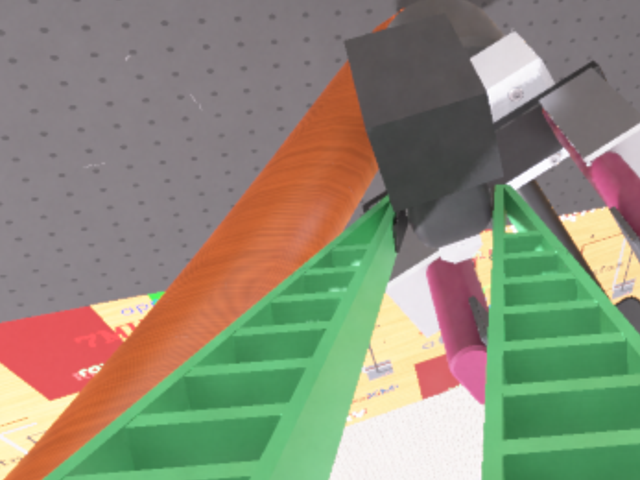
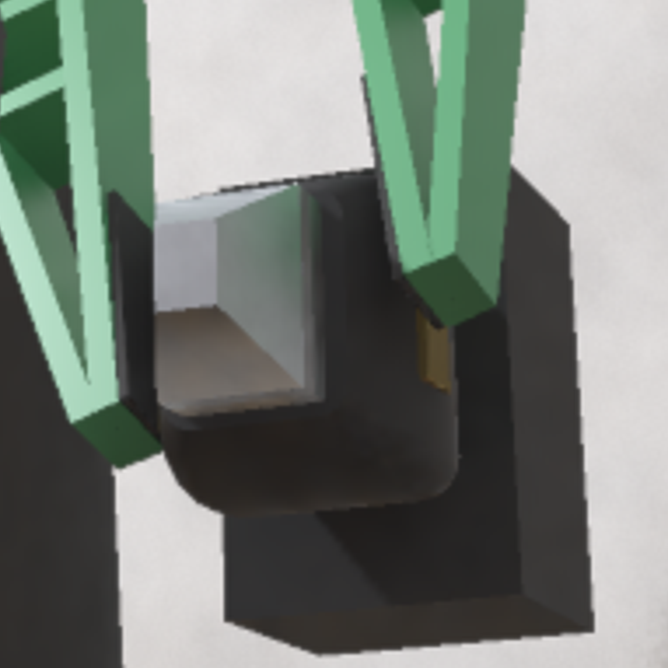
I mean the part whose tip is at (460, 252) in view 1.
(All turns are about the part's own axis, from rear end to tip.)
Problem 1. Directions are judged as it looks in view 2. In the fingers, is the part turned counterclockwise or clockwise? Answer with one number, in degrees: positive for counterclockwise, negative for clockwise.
-16
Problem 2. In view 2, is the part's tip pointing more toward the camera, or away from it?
toward
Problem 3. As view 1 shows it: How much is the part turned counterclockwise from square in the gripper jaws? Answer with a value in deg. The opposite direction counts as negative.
16
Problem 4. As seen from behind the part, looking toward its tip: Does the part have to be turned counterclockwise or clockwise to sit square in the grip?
clockwise
